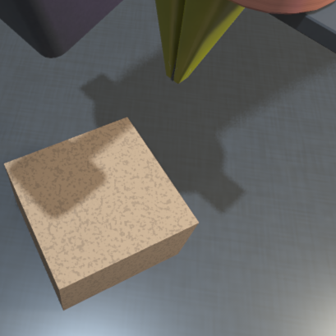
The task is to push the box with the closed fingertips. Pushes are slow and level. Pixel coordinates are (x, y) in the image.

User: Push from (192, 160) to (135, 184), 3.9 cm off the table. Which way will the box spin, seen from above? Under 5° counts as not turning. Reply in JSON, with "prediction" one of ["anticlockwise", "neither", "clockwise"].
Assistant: {"prediction": "neither"}
